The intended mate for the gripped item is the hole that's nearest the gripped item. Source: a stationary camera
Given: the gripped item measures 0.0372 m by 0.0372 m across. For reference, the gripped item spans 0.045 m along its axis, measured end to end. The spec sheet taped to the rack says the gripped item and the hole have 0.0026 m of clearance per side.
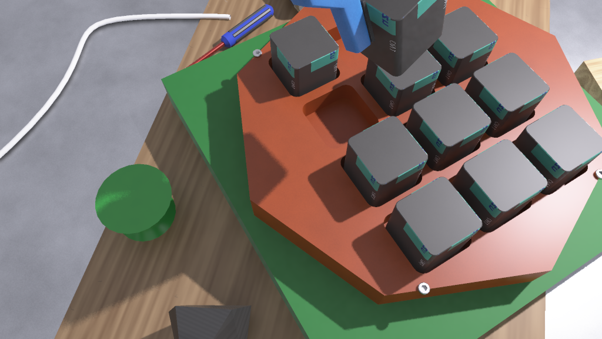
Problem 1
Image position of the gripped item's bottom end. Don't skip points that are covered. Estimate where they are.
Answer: (394, 36)
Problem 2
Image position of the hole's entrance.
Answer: (340, 115)
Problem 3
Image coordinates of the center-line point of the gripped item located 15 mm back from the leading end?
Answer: (394, 18)
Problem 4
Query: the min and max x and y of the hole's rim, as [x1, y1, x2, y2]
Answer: [298, 82, 382, 151]
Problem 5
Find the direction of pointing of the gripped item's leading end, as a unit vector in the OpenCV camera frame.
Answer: [0.19, 0.35, 0.92]
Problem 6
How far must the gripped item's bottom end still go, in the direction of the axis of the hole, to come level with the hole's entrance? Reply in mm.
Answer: 86.8 mm
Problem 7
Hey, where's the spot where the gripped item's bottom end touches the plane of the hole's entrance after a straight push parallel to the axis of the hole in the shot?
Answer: (373, 124)
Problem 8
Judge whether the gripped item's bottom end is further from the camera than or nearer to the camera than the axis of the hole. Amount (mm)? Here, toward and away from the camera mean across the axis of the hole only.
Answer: 2.4 mm nearer
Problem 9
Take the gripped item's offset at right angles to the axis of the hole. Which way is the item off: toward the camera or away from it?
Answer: Toward the camera, 2.4 mm.
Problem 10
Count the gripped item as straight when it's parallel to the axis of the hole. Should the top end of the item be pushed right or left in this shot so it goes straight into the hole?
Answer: Right.
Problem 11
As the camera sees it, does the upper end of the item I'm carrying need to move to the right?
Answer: Yes
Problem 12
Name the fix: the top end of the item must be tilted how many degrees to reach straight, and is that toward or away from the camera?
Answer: 8 degrees away from the camera
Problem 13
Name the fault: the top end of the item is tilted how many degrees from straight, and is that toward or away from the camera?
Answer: 8 degrees toward the camera
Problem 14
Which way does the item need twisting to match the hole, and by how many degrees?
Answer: Clockwise, 13°
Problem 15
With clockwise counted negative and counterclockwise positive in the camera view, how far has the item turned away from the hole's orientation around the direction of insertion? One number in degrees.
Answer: +13°
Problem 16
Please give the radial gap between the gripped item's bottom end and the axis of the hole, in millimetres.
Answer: 23.8
